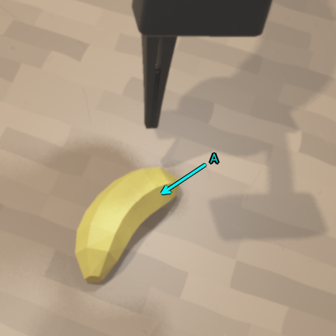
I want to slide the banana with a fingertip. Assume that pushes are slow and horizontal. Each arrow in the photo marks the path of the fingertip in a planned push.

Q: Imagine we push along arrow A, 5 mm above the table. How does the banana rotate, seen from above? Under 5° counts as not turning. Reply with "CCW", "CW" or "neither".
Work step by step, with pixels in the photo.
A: The push goes from (204, 164) to (162, 193).
In the photo, it goes mostly left.
The center of mass is at (122, 213). Projected to the push's height, it's at (121, 219).
The push's line passes through the center of mass.
Pushing left, through the center of mass, slides it with almost no turn.
Answer: neither
